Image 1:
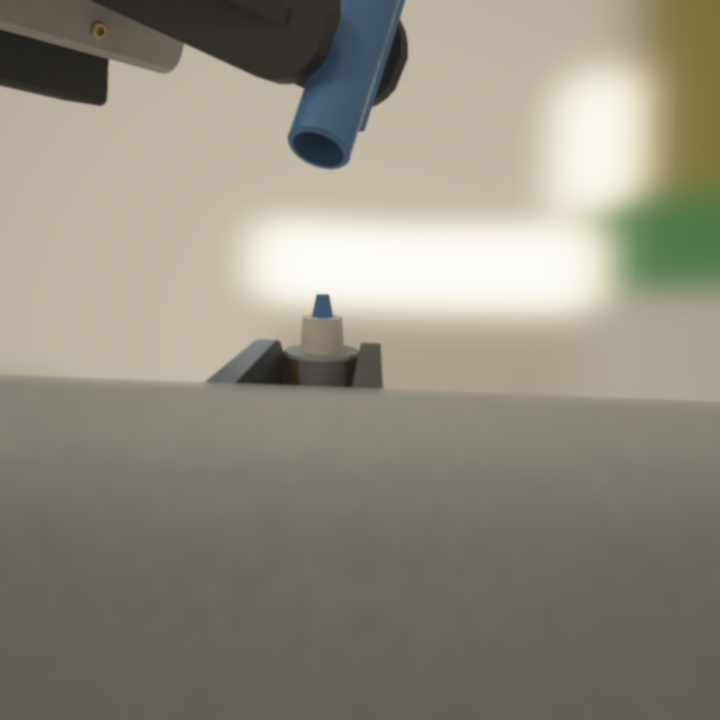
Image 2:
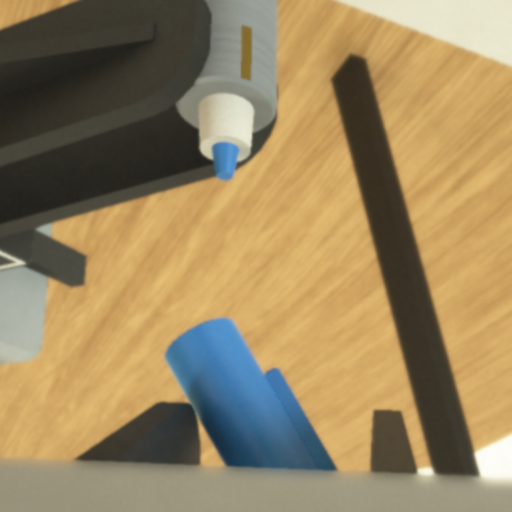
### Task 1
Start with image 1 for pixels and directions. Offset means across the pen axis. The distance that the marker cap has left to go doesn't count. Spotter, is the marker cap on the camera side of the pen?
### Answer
Yes

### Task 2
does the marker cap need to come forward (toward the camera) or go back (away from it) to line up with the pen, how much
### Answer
back, 4 mm

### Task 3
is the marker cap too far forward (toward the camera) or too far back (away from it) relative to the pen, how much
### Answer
too far forward, 4 mm

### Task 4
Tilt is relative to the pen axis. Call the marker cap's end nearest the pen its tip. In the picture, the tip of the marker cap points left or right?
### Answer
left

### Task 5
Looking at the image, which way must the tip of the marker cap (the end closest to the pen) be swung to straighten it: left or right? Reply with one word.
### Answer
right

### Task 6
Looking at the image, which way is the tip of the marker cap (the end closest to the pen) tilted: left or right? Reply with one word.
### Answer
left

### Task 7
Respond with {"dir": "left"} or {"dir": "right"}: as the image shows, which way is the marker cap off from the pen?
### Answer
{"dir": "left"}

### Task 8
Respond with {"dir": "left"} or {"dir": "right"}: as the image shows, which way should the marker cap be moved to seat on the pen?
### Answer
{"dir": "right"}

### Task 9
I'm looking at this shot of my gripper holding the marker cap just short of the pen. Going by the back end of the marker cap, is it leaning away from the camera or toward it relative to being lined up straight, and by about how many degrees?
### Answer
Away from the camera, 26°

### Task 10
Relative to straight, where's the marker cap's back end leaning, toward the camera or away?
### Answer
It's leaning away from the camera.
